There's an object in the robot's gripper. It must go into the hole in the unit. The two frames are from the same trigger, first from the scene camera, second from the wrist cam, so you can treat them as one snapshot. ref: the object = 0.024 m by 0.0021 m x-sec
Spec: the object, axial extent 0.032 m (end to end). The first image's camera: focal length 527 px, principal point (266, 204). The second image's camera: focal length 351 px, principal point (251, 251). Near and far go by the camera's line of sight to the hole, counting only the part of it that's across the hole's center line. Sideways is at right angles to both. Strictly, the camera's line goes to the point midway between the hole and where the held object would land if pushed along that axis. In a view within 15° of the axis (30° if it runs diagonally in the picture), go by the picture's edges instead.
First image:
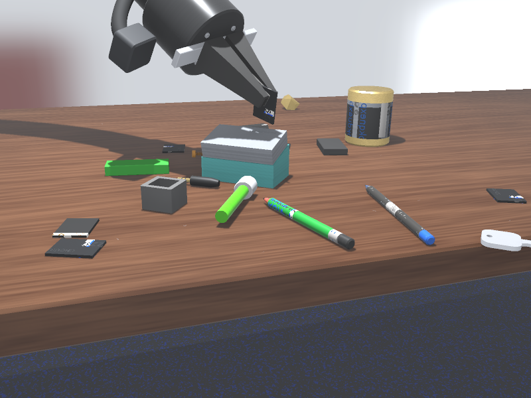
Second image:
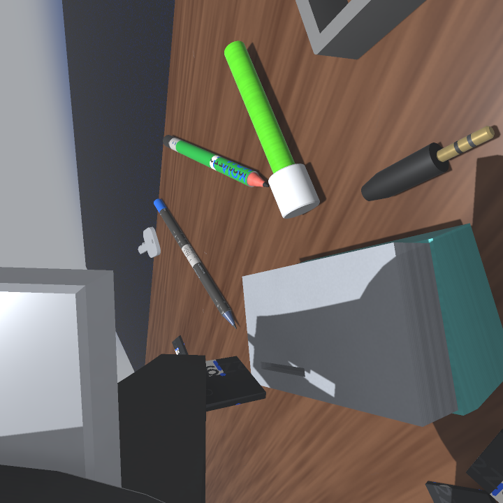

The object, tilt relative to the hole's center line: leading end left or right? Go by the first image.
left
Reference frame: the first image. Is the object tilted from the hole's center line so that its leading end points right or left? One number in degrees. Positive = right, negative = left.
-9.4
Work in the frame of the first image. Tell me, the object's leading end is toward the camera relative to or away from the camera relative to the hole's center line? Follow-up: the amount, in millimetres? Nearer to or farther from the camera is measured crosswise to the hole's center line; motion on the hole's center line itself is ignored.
toward, 0.1 mm
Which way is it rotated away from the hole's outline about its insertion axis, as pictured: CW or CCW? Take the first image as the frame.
CW
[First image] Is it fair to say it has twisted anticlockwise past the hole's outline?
No
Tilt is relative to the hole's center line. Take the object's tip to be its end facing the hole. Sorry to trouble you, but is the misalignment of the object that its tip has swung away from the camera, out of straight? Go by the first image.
Yes
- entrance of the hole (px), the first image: (264, 131)
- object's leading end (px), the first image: (263, 119)
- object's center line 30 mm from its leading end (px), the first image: (266, 89)
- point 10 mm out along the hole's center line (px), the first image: (263, 122)
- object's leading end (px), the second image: (250, 375)
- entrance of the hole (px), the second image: (280, 368)
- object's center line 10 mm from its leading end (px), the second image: (220, 380)
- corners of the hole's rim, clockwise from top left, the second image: (260, 361), (304, 368), (305, 376), (261, 368)
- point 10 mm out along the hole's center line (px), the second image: (256, 374)
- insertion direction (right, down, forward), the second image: [0.84, 0.00, 0.54]
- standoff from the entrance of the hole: 12.3 mm
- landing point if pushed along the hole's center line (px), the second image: (280, 368)
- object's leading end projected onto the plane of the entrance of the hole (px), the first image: (264, 131)
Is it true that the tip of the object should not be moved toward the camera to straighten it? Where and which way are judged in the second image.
Yes
